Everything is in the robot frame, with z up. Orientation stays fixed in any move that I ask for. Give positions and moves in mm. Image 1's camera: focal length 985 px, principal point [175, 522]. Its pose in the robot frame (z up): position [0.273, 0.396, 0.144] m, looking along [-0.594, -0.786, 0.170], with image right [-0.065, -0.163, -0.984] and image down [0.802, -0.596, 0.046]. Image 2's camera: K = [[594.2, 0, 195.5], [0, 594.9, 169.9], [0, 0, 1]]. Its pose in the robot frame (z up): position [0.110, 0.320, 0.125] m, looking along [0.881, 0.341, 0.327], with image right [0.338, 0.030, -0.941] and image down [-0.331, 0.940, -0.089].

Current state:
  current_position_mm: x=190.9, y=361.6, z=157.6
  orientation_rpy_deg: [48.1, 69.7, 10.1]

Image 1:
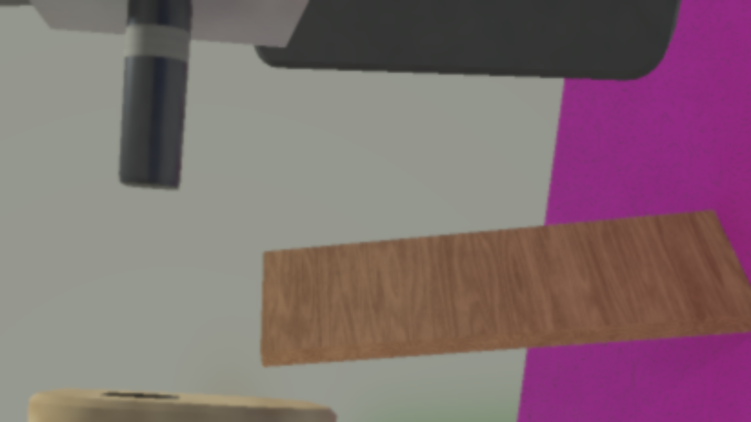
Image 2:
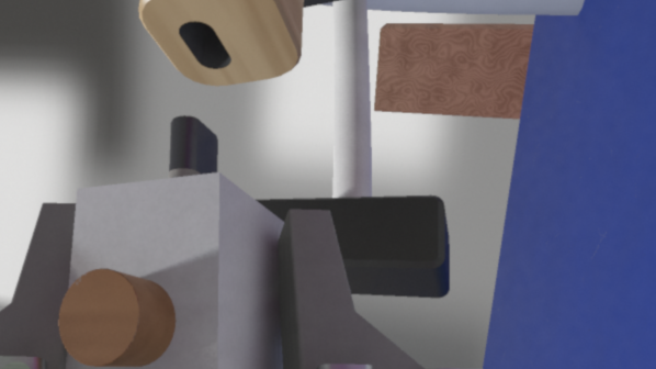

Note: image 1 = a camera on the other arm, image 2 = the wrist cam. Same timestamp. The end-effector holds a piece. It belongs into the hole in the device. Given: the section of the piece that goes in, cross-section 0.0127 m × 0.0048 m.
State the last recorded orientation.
[48.1, 69.7, 10.1]

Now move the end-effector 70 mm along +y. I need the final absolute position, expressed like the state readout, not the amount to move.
x=190.9, y=431.6, z=157.6

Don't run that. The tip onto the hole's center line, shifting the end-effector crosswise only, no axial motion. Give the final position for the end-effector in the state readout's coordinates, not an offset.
x=191.0, y=361.7, z=157.6
